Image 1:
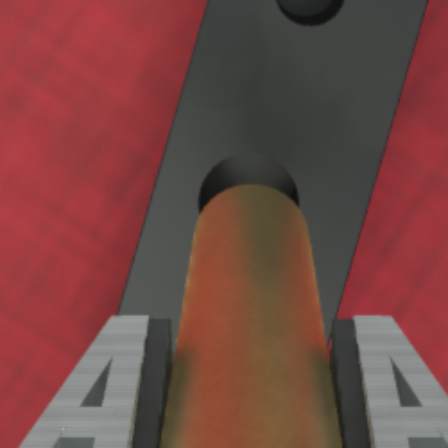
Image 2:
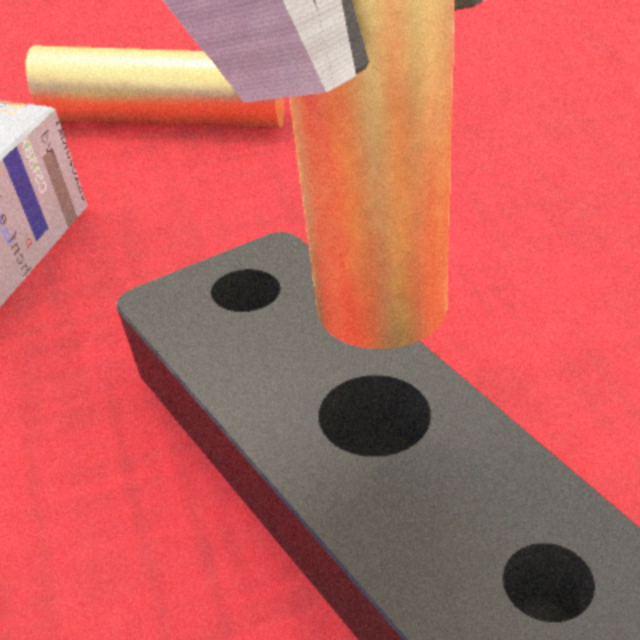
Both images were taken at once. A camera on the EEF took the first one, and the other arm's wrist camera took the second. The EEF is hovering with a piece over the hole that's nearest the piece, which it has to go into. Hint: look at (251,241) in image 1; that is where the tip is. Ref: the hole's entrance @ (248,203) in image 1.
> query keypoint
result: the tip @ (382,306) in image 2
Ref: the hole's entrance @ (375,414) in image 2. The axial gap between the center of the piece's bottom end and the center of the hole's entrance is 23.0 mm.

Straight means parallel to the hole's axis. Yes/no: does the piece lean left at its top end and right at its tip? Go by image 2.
yes

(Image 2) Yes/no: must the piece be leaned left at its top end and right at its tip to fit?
no
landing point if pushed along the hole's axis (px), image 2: (384,422)
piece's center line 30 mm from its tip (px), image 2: (370,79)
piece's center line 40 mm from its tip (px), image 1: (251,403)

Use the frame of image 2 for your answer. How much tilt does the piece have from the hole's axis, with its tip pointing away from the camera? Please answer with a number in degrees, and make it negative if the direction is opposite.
-1

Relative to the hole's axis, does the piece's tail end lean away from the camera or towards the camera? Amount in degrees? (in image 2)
away, 1°

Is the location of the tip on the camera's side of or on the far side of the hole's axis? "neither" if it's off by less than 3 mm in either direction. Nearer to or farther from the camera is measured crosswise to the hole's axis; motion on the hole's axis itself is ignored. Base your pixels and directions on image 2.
neither

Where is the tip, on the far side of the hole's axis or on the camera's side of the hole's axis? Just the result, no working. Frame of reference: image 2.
camera's side
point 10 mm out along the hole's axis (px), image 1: (248,224)
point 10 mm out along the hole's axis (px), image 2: (373,368)
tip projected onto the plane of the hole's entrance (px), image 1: (251,191)

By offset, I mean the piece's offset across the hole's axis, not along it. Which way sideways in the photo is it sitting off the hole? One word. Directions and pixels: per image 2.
right
